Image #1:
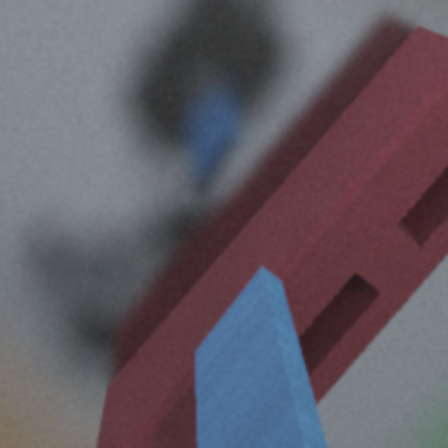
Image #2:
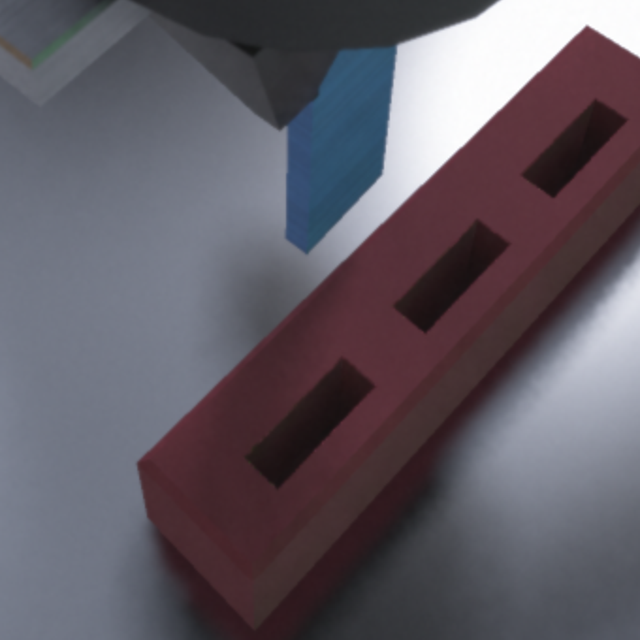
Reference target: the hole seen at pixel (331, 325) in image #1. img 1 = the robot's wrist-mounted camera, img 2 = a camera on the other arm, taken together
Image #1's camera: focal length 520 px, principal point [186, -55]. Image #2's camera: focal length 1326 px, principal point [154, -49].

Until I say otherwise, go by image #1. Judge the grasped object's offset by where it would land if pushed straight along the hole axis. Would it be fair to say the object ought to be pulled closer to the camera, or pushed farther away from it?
pushed
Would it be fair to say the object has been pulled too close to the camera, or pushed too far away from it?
pulled
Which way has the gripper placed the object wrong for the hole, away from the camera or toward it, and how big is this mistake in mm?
Toward the camera, 10.8 mm.
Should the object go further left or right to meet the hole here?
right
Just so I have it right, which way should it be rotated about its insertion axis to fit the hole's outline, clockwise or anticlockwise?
Clockwise
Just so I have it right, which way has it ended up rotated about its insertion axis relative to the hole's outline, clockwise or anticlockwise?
Anticlockwise
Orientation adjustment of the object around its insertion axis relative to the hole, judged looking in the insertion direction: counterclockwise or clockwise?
clockwise
